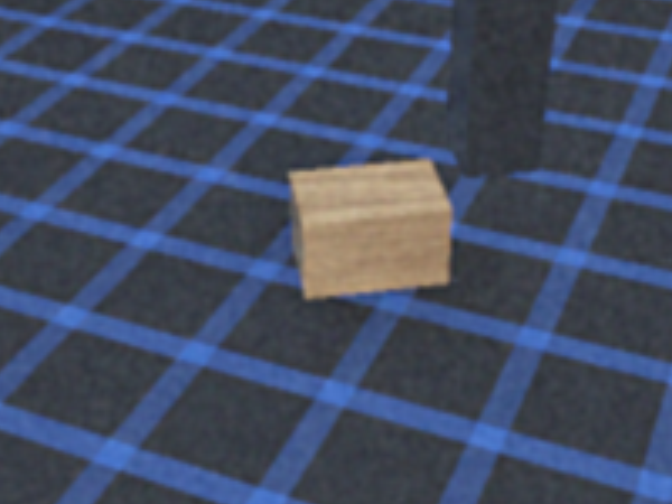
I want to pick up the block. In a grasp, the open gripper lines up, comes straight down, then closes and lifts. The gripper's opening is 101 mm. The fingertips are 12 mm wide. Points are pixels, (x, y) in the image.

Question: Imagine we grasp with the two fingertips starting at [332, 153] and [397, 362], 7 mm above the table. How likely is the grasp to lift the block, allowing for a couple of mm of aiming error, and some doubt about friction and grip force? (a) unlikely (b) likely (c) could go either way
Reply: b
